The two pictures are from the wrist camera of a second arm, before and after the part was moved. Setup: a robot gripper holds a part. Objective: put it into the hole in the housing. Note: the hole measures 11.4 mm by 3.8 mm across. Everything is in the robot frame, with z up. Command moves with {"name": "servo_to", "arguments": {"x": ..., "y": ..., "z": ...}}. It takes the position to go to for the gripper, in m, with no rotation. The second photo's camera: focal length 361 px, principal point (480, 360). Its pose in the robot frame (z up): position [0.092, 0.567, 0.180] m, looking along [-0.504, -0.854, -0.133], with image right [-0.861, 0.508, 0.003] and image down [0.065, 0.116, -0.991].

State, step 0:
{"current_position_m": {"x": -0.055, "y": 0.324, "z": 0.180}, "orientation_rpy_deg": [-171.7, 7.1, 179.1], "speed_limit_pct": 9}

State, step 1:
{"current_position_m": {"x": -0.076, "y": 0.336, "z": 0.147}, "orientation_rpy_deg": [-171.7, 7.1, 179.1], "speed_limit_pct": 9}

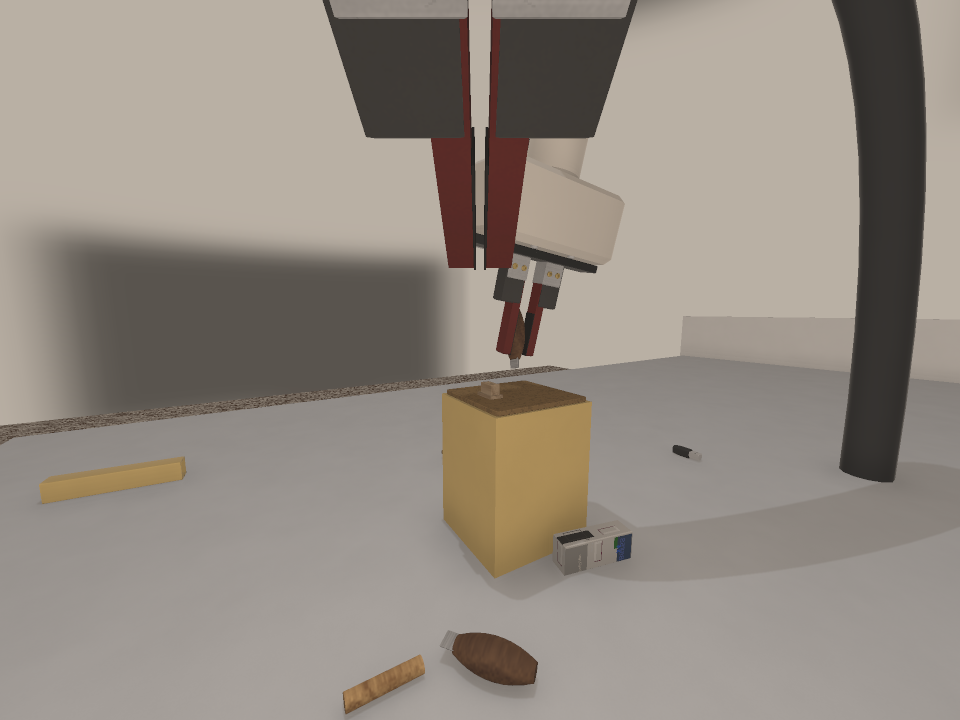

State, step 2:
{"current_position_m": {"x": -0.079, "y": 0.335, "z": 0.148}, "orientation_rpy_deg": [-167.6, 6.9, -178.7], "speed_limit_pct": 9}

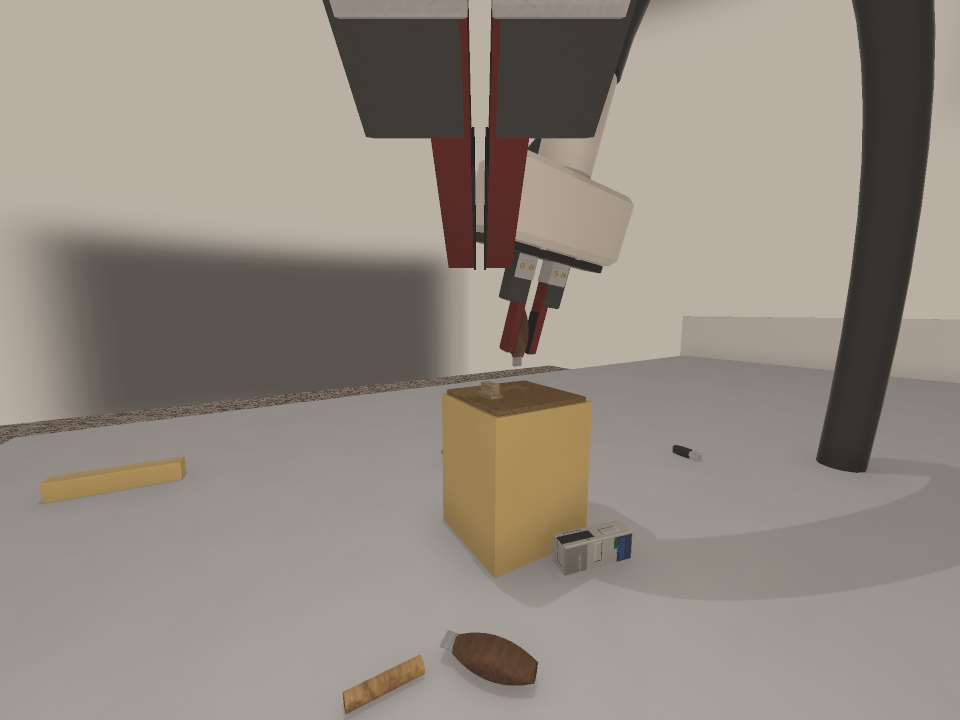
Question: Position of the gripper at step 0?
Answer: {"x": -0.055, "y": 0.324, "z": 0.180}
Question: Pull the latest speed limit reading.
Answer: 9%
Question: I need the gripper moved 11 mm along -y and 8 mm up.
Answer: {"name": "servo_to", "arguments": {"x": -0.079, "y": 0.324, "z": 0.156}}
